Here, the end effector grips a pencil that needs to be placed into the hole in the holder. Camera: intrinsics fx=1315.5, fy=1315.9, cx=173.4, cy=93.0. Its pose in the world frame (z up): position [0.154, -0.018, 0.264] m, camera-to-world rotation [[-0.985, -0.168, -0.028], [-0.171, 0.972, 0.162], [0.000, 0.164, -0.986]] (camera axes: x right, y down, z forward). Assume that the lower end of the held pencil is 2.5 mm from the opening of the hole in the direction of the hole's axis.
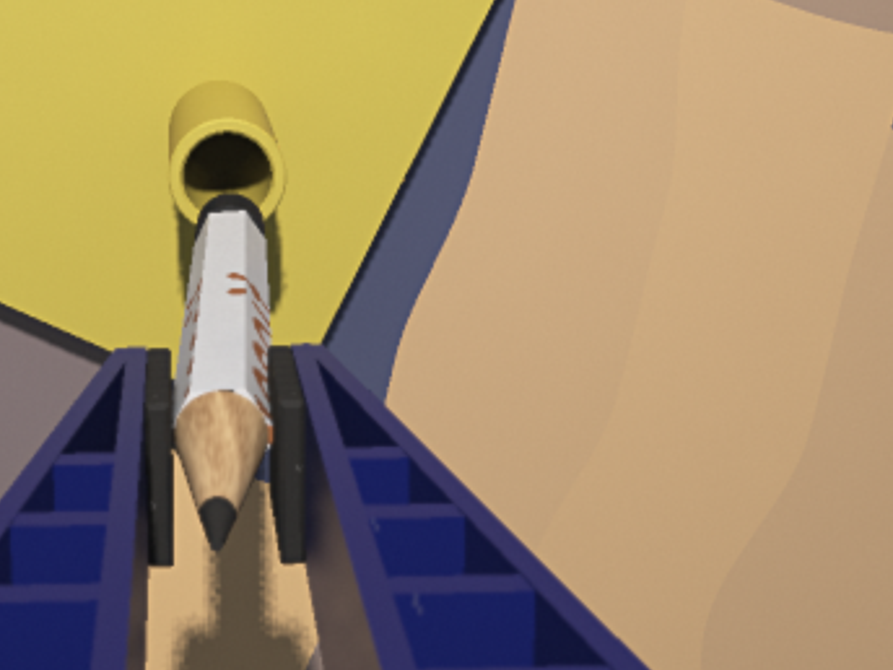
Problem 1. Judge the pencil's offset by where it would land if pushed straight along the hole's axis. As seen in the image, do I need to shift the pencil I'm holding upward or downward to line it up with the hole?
upward
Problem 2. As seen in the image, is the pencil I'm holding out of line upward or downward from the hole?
downward
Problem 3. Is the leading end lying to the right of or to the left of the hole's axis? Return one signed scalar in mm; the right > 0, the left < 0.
+0.4
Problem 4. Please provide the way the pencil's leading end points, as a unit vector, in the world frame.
[-0.06, 0.00, -1.00]
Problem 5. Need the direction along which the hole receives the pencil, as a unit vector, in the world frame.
[0.00, 0.00, -1.00]
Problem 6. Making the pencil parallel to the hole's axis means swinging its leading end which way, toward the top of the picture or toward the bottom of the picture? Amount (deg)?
1° up
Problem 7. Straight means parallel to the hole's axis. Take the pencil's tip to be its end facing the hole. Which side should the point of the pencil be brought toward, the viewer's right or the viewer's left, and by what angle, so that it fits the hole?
The viewer's left, 3°
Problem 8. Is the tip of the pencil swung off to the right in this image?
Yes.
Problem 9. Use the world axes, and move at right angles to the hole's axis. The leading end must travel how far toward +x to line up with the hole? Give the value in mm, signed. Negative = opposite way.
+1.6
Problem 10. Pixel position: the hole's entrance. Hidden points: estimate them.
(227, 177)
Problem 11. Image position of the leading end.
(230, 224)
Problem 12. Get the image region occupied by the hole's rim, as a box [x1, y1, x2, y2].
[182, 133, 272, 221]
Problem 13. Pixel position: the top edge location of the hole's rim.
(227, 133)
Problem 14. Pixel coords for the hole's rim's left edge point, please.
(182, 177)
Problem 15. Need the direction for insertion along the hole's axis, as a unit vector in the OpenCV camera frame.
[0.00, -0.16, 0.99]
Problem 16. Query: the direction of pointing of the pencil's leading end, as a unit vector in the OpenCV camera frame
[0.05, -0.15, 0.99]
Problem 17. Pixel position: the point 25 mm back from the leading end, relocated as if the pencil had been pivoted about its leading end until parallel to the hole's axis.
(238, 272)
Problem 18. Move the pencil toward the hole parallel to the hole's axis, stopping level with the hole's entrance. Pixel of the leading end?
(229, 220)
